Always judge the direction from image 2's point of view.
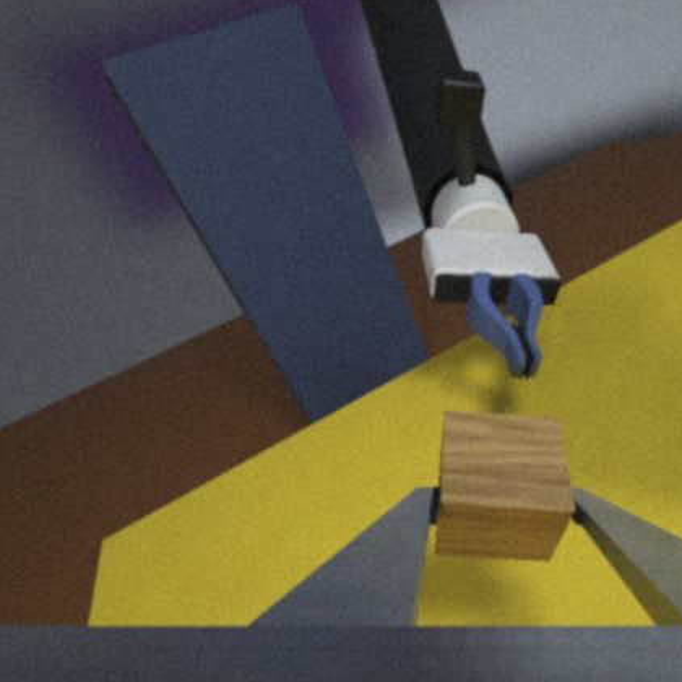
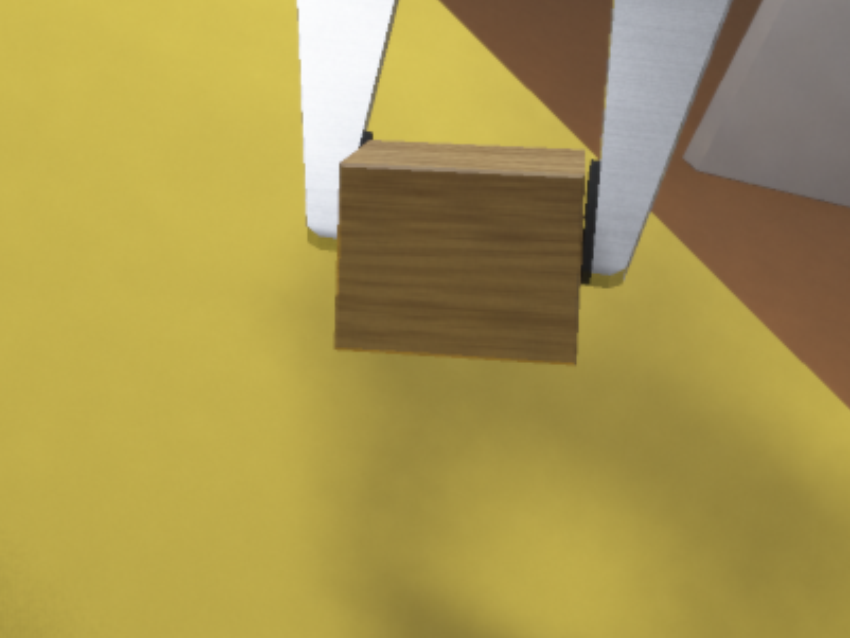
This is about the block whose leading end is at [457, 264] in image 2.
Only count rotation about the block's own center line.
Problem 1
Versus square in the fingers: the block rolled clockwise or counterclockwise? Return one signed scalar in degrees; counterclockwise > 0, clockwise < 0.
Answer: 5
